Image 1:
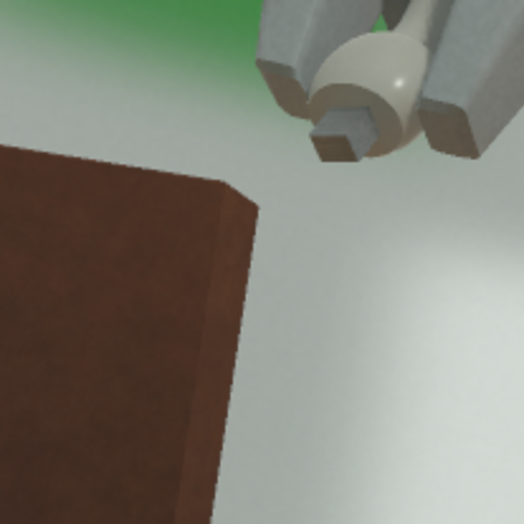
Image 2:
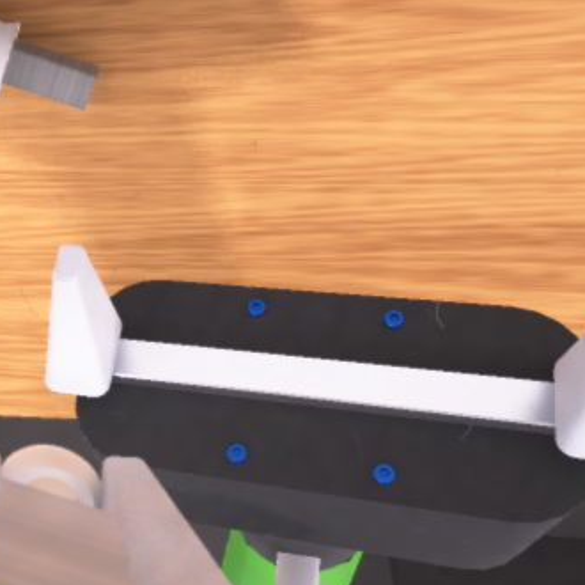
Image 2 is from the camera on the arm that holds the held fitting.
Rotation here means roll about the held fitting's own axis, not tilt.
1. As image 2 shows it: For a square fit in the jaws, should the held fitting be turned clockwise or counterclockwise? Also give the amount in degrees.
Counterclockwise, 16°
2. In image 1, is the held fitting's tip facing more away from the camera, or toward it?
Toward
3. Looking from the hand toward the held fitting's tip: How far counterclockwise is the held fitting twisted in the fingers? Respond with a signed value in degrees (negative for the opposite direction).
-16
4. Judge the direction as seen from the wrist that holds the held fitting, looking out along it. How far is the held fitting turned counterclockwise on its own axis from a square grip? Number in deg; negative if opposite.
-16
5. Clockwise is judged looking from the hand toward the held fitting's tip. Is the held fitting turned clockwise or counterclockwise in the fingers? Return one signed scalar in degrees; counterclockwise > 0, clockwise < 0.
-16
